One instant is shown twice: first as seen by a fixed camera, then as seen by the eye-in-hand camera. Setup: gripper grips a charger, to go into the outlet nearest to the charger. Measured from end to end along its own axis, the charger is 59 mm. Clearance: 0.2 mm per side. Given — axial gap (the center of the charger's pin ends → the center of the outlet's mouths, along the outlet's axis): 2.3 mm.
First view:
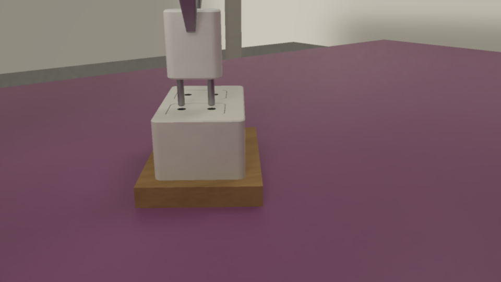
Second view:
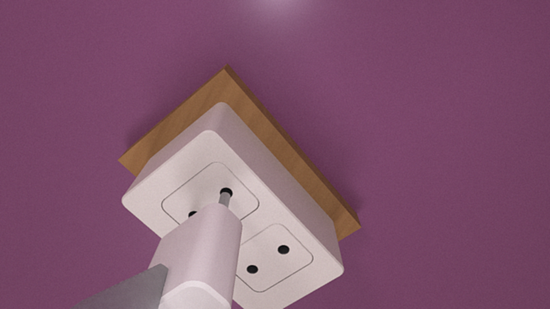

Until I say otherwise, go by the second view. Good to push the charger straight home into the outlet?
Yes. It's lined up and straight, so push it straight in.

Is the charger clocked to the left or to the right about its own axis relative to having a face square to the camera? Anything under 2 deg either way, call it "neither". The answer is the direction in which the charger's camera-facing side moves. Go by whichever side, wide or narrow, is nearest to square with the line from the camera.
Right

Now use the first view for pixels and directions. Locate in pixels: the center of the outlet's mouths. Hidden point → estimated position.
(196, 108)

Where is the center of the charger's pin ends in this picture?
(196, 105)

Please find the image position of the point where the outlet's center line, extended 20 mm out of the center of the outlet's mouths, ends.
(195, 77)

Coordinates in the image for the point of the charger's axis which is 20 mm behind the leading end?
(195, 74)

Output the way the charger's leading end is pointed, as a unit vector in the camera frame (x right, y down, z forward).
[0.01, 0.94, 0.33]

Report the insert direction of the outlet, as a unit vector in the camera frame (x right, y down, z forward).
[0.00, 0.94, 0.33]

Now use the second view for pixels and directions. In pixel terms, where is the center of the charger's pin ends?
(209, 207)

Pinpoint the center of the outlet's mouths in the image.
(210, 204)

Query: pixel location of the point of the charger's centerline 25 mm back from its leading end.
(197, 246)

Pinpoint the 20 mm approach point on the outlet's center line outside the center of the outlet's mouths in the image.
(201, 233)

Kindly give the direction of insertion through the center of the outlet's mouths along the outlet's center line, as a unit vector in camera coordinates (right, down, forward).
[0.01, -0.43, 0.90]

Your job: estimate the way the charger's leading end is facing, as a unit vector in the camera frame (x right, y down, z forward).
[0.01, -0.43, 0.90]

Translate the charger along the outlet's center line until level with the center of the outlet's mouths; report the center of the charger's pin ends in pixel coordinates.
(209, 204)

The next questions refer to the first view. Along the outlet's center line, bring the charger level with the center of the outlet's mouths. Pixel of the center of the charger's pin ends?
(196, 108)
